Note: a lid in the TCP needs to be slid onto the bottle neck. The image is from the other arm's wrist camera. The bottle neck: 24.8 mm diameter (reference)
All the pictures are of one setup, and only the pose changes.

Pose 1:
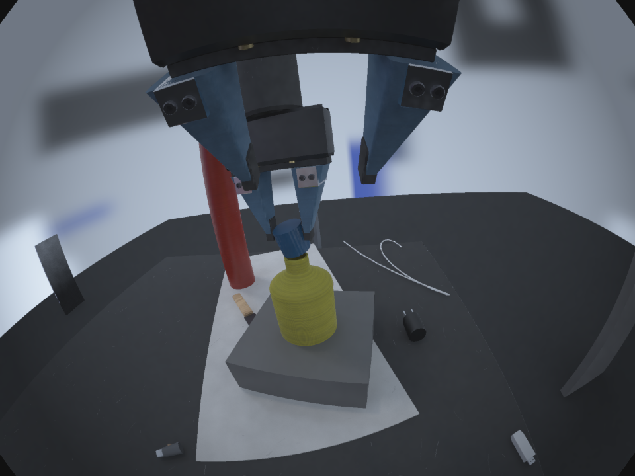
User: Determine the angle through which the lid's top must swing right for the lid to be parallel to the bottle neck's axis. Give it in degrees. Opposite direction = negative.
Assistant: 14
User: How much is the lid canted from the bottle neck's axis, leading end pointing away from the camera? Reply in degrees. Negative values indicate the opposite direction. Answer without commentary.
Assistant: 6
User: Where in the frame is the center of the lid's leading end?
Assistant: (296, 249)
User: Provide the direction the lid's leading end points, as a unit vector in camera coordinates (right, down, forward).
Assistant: [0.33, 0.82, 0.47]
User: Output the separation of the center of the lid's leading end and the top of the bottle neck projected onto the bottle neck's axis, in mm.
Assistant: 5 mm

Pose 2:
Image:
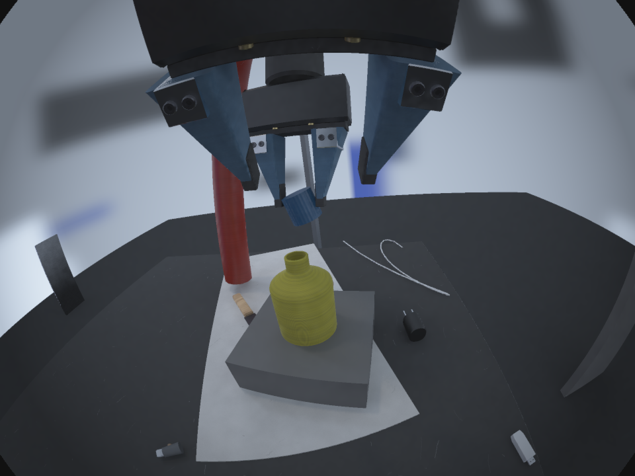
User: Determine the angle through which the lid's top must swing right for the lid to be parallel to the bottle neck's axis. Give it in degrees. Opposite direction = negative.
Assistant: 17
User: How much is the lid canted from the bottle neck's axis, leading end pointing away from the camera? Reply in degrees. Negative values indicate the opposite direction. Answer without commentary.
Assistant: -3
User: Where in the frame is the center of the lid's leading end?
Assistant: (307, 218)
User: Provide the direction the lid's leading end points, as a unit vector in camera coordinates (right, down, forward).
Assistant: [0.41, 0.85, 0.33]
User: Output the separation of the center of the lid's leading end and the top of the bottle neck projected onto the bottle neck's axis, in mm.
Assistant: 36 mm

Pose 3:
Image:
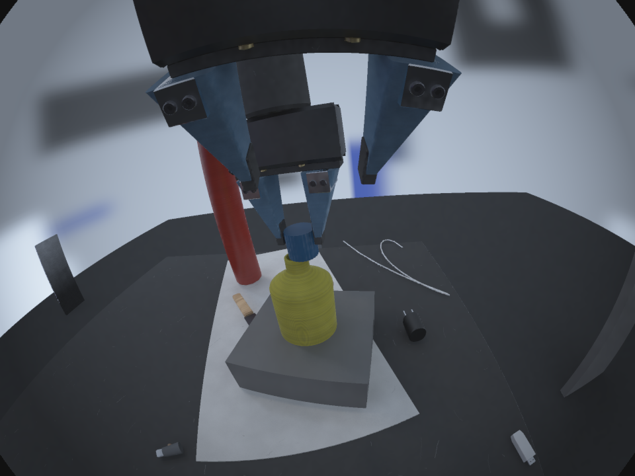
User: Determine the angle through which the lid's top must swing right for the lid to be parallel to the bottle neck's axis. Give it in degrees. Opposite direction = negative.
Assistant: 2
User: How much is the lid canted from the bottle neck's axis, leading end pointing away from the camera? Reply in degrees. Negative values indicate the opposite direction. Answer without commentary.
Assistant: 5
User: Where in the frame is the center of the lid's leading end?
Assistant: (303, 253)
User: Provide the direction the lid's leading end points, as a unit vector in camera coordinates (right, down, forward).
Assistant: [0.14, 0.88, 0.45]
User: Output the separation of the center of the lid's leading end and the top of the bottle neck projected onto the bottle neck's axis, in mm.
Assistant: 3 mm

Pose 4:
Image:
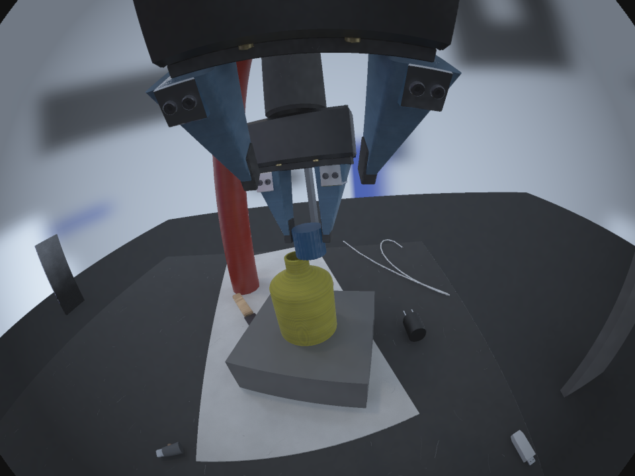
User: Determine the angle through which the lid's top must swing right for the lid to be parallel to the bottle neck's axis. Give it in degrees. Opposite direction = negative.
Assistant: 1
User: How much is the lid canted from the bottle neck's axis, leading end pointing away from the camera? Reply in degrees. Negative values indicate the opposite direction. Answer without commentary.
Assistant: -1
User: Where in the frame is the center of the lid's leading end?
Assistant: (311, 253)
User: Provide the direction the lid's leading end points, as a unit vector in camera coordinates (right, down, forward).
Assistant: [0.14, 0.93, 0.35]
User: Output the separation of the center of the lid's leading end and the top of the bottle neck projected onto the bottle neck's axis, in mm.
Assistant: 2 mm

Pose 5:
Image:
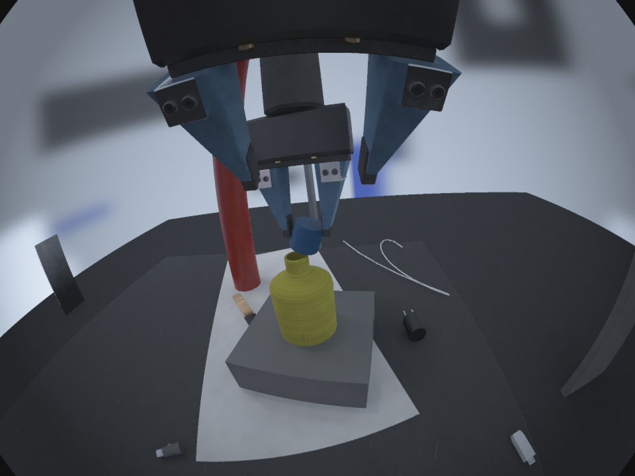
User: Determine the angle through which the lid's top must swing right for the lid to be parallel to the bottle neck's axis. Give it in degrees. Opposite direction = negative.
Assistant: -20
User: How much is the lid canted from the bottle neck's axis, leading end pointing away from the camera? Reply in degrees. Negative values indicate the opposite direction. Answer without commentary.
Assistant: 9
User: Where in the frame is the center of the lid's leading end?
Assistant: (303, 247)
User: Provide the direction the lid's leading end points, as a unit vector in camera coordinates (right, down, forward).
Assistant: [-0.25, 0.86, 0.45]
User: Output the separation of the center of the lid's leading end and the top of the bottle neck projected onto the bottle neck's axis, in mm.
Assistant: 6 mm

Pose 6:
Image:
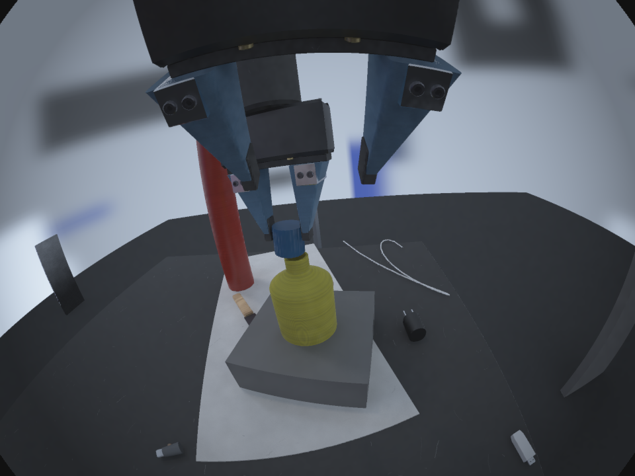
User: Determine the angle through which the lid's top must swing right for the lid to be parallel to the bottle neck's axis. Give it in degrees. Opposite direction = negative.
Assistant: -4
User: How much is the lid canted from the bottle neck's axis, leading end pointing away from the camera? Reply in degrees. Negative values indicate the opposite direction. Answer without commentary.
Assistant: 2
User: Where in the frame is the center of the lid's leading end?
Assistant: (289, 251)
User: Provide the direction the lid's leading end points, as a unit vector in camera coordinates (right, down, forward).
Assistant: [0.04, 0.92, 0.39]
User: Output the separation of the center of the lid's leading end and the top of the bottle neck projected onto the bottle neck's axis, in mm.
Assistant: 7 mm

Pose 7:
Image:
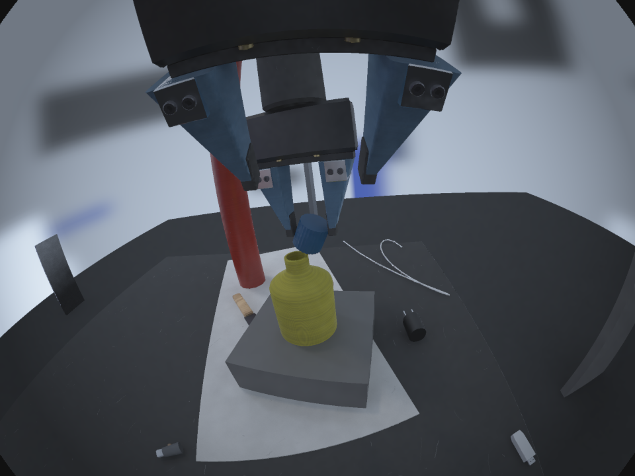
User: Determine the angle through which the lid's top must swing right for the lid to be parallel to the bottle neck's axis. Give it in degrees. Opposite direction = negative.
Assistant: -22
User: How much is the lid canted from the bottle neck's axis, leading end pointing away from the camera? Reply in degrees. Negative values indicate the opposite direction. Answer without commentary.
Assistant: 18
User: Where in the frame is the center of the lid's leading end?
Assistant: (307, 244)
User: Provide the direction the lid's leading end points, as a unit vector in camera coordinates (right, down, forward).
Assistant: [-0.31, 0.76, 0.57]
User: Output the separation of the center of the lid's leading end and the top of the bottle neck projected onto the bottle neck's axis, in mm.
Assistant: 9 mm

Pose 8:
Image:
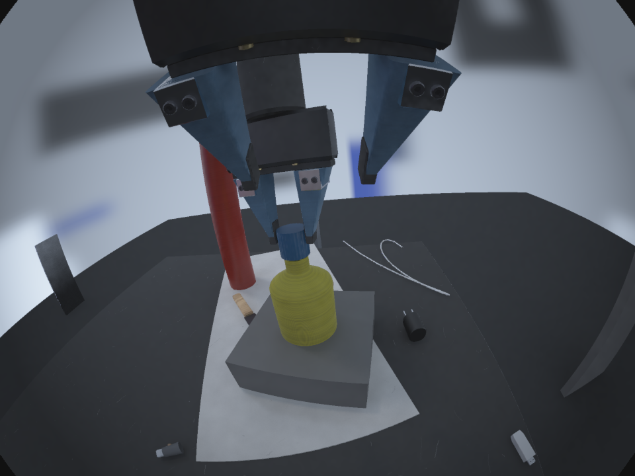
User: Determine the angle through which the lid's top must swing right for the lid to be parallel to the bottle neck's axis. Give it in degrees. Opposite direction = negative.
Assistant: 0
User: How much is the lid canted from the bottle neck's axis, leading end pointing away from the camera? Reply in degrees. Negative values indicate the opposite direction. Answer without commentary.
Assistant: 0
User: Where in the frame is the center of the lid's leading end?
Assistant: (295, 253)
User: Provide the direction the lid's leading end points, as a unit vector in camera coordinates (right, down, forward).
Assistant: [0.12, 0.92, 0.37]
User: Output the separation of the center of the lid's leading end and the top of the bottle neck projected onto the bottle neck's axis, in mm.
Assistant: 2 mm
